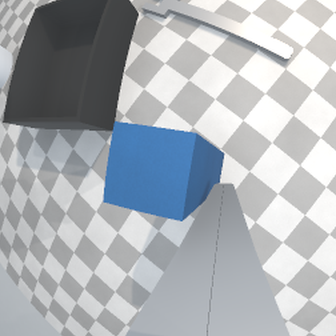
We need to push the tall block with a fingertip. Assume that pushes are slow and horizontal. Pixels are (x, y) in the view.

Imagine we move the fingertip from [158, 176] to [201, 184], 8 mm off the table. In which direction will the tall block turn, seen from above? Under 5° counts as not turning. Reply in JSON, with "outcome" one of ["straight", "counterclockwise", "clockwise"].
{"outcome": "counterclockwise"}
